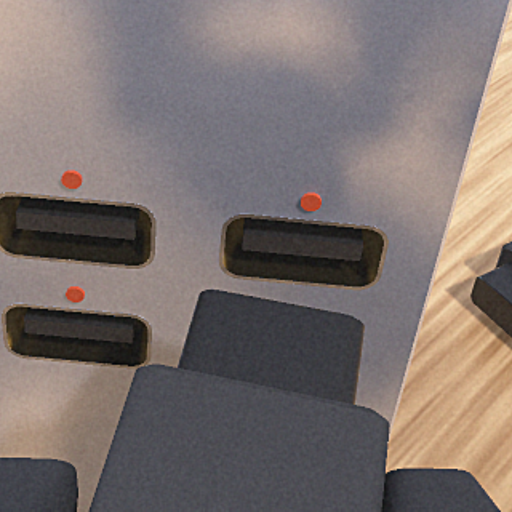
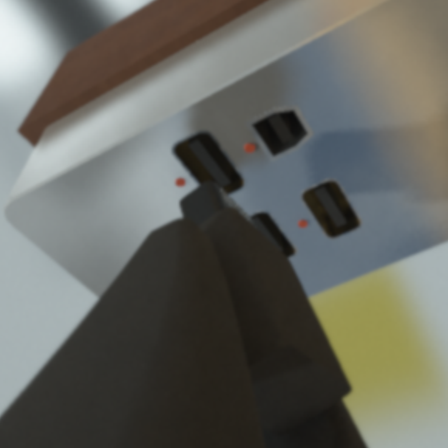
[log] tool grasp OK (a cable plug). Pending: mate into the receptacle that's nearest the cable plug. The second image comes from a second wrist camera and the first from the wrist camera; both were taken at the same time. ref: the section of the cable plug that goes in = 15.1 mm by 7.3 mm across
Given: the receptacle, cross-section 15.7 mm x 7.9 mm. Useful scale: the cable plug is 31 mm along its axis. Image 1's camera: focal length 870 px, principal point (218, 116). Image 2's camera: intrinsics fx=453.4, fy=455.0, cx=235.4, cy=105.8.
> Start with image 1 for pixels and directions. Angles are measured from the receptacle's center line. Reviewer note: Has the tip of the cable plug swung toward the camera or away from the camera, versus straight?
The tip has swung 10.0° toward the camera.

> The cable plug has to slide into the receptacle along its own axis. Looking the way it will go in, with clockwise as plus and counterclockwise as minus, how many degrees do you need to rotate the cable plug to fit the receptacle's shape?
+2.9°

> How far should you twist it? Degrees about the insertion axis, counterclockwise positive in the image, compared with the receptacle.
-2.9

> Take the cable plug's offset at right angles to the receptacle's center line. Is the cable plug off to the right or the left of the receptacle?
It's off to the left.

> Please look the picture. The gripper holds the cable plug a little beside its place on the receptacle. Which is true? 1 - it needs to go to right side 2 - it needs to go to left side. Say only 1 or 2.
1

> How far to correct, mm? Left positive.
-2.2 mm

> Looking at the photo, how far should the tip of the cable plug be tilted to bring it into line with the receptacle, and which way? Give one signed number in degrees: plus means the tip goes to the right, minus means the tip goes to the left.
-10.2°

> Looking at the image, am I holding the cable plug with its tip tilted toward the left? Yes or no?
No
